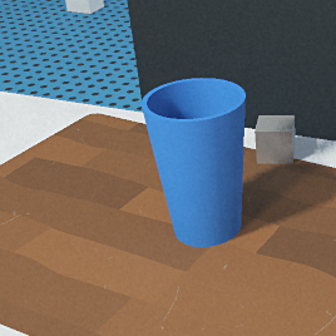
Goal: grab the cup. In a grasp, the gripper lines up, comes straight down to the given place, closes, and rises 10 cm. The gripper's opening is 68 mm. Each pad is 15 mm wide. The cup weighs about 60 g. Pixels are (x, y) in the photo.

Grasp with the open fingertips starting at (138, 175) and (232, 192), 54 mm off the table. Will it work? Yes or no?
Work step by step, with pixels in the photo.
Way in: clear.
The fingers overlap it by 47 mm from their tips.
They meet a corner or a slope.
That's too steep for friction to hold.
Answer: No
